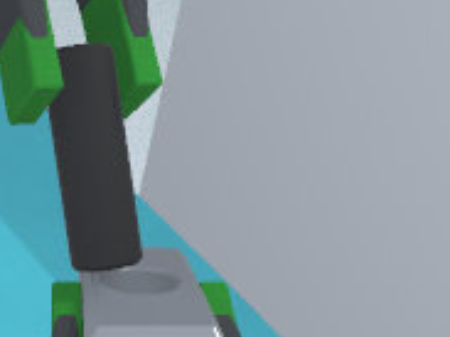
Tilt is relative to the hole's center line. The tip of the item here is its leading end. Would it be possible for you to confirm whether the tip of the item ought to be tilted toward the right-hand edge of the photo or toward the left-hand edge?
It ought to be tilted toward the left-hand edge.

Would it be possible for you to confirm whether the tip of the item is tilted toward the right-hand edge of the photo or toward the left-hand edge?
It is tilted toward the right-hand edge.

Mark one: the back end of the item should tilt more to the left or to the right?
right

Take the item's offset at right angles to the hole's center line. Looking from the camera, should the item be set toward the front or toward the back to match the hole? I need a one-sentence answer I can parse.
It should be set toward the front.

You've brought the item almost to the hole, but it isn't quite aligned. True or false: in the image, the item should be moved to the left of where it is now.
False

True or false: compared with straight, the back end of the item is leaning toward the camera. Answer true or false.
false
